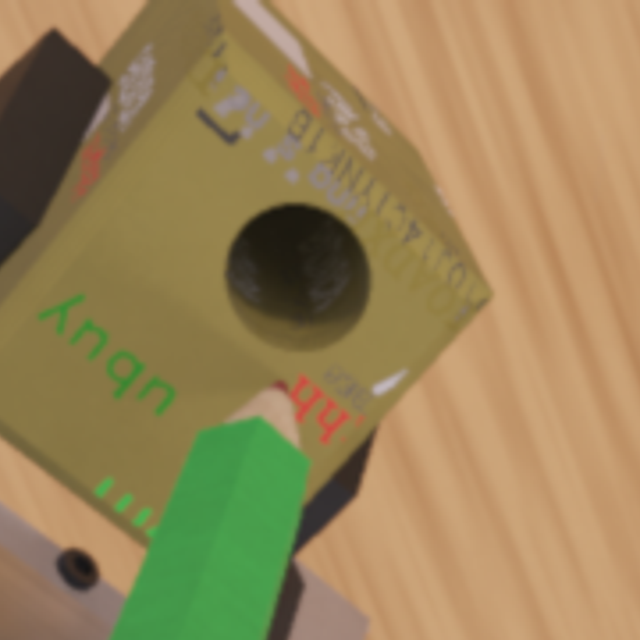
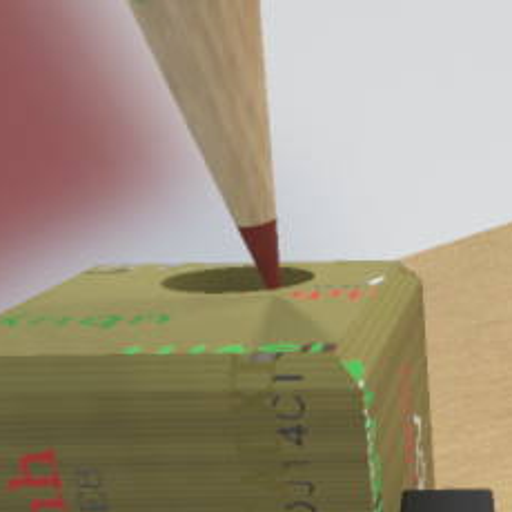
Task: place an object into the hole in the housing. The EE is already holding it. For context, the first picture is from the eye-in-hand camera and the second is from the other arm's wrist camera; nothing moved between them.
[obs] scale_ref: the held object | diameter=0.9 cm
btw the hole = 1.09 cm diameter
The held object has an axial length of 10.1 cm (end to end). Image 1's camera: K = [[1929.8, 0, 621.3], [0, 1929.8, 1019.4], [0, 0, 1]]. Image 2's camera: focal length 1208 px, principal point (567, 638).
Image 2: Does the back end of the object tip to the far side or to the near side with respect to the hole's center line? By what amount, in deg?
Near side, 6.5°
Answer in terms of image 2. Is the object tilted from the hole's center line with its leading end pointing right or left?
Right
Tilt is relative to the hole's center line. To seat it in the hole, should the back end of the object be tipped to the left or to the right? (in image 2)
right
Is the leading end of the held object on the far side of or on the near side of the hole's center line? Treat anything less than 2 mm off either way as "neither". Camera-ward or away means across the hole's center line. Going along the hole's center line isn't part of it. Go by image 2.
Near side
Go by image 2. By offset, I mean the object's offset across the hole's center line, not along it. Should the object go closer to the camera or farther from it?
Farther
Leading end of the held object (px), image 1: (281, 385)
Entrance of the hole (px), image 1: (298, 279)
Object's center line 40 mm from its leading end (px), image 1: (200, 615)
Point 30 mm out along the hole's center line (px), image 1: (333, 414)
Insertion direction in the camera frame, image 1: [-0.20, -0.58, 0.79]
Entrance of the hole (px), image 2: (238, 279)
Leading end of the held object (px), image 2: (274, 287)
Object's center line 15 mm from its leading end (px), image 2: (207, 43)
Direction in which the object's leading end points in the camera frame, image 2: [0.13, 0.81, 0.57]
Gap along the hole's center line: 0.6 mm
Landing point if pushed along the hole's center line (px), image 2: (275, 296)
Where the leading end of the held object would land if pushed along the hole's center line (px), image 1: (280, 383)
